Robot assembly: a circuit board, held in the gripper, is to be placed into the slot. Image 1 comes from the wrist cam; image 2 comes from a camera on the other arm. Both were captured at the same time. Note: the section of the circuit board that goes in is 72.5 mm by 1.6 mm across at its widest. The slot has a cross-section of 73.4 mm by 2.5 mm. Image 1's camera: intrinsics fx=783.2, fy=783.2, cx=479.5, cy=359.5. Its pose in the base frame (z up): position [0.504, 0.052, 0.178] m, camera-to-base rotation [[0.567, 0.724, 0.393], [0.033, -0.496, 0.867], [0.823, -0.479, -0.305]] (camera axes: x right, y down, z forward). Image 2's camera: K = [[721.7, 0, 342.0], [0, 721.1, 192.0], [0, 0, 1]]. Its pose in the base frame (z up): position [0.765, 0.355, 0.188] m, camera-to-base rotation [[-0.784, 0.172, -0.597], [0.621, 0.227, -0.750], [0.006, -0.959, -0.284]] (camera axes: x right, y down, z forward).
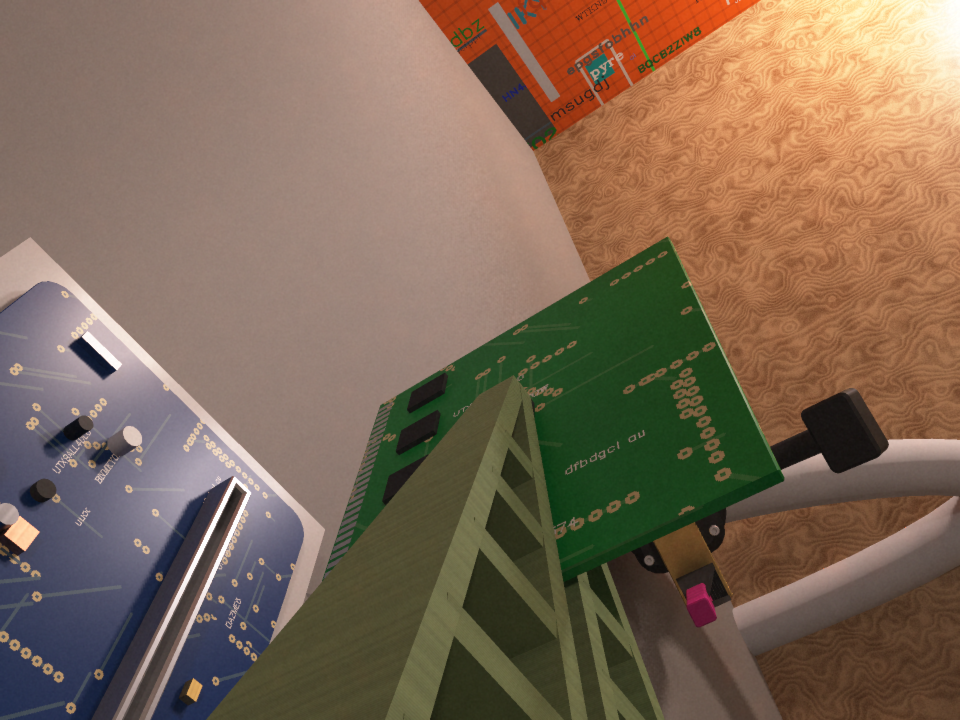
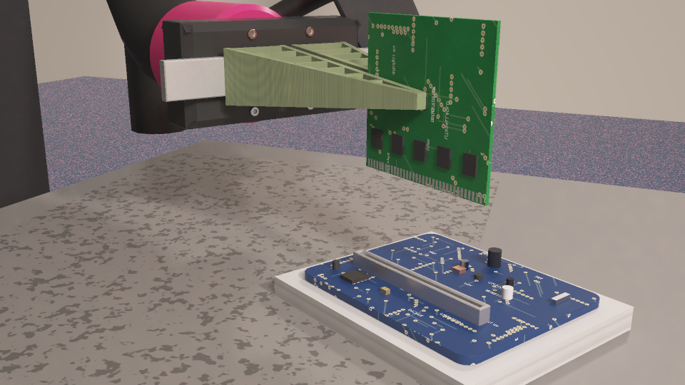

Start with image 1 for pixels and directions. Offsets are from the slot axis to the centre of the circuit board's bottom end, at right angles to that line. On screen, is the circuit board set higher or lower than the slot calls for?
higher
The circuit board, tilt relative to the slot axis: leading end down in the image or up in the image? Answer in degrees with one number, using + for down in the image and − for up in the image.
0
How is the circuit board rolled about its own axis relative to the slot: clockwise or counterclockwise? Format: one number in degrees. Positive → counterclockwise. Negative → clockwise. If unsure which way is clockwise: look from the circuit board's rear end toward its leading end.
-3
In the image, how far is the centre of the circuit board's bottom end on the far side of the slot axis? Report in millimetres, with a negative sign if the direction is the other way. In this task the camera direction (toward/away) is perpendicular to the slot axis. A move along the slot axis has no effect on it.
-0.9
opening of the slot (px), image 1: (181, 616)
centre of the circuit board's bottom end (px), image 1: (345, 520)
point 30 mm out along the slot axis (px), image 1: (304, 550)
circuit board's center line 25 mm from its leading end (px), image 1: (467, 454)
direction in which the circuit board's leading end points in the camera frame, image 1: [-0.82, 0.48, 0.31]
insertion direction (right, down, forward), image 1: [-0.82, 0.48, 0.31]
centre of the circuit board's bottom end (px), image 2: (421, 183)
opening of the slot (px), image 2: (415, 276)
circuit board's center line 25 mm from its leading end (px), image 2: (423, 123)
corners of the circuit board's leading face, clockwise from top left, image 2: (368, 166), (371, 166), (485, 204), (482, 205)
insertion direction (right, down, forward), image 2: [-0.01, 0.96, 0.28]
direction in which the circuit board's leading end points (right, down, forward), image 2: [-0.01, 0.96, 0.28]
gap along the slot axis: 40.5 mm
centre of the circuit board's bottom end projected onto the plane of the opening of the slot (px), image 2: (418, 275)
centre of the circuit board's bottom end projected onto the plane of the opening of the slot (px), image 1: (175, 611)
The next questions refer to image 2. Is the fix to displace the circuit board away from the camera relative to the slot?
No
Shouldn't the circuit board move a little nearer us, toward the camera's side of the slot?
Yes
